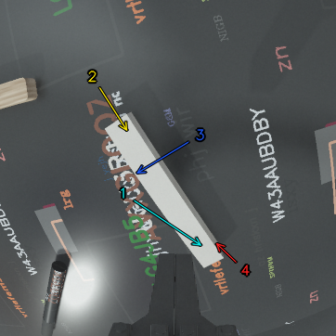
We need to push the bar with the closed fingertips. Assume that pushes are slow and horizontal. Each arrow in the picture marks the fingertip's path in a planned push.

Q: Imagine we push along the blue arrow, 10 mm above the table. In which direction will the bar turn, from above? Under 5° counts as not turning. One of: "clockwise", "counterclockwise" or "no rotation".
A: counterclockwise

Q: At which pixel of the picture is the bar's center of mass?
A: (169, 196)

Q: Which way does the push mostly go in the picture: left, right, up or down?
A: left
